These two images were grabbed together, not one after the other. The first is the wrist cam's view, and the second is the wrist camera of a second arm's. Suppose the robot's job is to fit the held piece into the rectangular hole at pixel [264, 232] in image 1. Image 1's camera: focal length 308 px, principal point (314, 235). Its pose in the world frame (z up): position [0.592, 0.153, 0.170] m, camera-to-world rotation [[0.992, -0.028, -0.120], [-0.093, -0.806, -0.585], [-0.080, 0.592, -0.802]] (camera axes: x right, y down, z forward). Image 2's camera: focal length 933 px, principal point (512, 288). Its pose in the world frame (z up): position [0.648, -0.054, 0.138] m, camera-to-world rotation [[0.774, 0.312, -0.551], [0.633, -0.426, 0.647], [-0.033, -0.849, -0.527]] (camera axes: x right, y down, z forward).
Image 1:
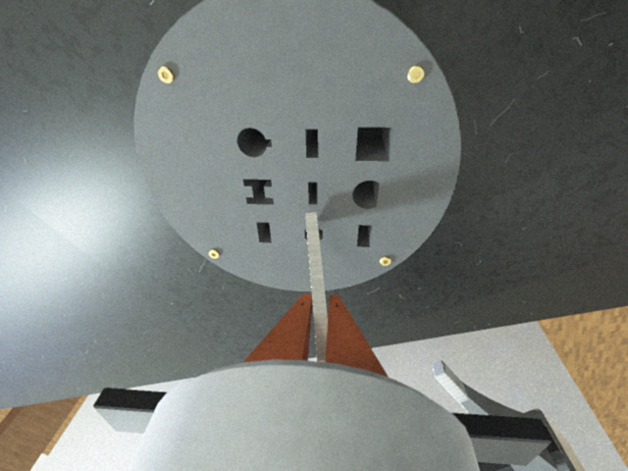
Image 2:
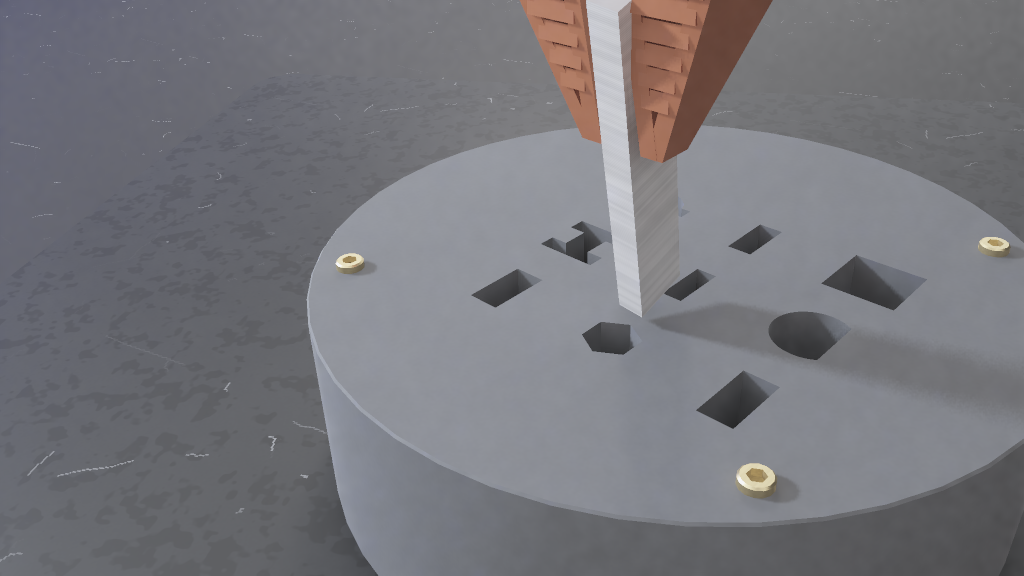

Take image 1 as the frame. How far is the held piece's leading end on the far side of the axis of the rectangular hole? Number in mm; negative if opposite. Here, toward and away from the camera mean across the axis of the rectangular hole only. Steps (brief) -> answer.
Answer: Image 1: tip at (311, 220), rectangular hole at (264, 232)
Image 2: tip at (649, 290), rectangular hole at (506, 287)
Let g be the gap along the axis, d the offset away from image 1's camera, and s the offset to the right in image 1
s ≈ 21.2 mm
In image 1 it looks -13.3 mm out along the axis: 0.62 g + 0.78 d - 0.08 s = -13.3
In image 2 it looks -1.6 mm out along the axis: 0.85 g - 0.25 d - 0.46 s = -1.6
Solving: g = 4.2 mm, d = -18.2 mm
So: -18.2
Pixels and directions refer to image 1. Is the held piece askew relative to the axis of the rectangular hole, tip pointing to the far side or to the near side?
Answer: near side
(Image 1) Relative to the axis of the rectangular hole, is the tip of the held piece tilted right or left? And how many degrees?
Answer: left, 14°
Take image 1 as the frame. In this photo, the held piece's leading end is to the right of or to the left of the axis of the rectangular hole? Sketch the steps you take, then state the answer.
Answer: Tip at (311, 220), rectangular hole at (264, 232)
Gap along the axis ≈ 4.2 mm
Pushed straight in, it lands at (312, 215)
Its miss has a component of 41.8 px right
Scale that way ≈ 1.97 px/mm
Offset = 41.8 / 1.97 = 21.2 mm
So: right
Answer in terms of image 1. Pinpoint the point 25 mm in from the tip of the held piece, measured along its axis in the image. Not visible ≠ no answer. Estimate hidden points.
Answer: (315, 265)
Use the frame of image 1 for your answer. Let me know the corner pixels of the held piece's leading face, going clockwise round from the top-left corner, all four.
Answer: (305, 213), (316, 212), (316, 226), (306, 227)
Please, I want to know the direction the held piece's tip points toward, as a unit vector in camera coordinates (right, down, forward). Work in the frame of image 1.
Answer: [-0.08, -0.83, 0.56]
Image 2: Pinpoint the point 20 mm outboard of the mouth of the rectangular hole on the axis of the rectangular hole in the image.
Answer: (503, 195)
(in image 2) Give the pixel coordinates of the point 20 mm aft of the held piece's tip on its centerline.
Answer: (645, 217)
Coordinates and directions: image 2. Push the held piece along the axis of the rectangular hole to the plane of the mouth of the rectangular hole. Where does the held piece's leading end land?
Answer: (648, 309)
